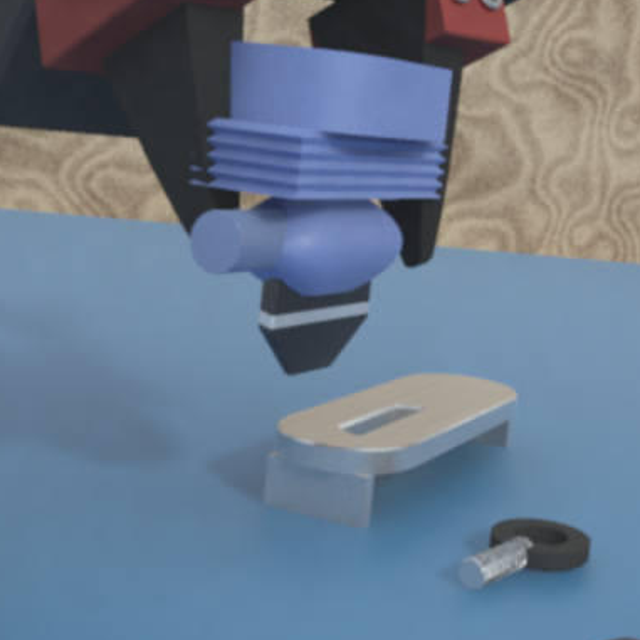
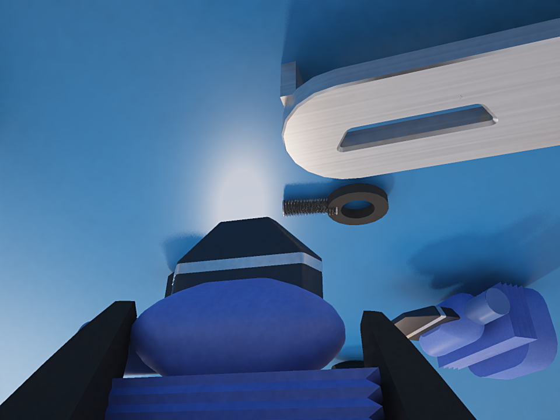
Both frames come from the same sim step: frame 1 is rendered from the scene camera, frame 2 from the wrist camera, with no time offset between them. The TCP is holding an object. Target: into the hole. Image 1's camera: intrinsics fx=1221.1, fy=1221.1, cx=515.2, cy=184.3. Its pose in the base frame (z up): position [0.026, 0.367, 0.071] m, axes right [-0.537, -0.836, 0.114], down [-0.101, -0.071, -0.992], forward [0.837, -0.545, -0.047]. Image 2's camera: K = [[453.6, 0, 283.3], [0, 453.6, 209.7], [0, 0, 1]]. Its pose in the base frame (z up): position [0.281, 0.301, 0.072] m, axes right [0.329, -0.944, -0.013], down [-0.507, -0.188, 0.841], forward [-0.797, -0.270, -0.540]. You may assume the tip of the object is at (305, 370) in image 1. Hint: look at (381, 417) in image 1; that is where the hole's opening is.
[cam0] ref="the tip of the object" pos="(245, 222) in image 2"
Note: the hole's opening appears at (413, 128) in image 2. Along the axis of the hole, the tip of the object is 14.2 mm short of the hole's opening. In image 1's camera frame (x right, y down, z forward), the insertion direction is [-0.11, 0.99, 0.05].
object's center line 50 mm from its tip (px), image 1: (338, 67)
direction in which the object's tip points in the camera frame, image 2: [0.01, -0.84, 0.54]
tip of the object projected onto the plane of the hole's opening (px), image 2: (249, 162)
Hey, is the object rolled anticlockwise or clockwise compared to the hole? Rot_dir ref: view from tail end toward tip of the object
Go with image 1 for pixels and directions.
clockwise
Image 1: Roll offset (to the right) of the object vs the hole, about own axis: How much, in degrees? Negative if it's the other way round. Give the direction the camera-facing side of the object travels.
-4
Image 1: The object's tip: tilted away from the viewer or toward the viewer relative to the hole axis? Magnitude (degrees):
0 degrees
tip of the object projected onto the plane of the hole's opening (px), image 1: (296, 454)
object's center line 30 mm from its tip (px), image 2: (233, 390)
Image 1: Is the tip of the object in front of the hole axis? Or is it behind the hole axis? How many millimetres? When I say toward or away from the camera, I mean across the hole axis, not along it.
in front, 30 mm
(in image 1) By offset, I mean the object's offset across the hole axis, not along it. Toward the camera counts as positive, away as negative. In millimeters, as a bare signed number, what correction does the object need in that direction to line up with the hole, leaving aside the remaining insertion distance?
-30
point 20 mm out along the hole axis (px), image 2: (431, 220)
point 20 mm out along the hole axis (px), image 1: (393, 314)
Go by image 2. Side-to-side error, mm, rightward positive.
-32 mm
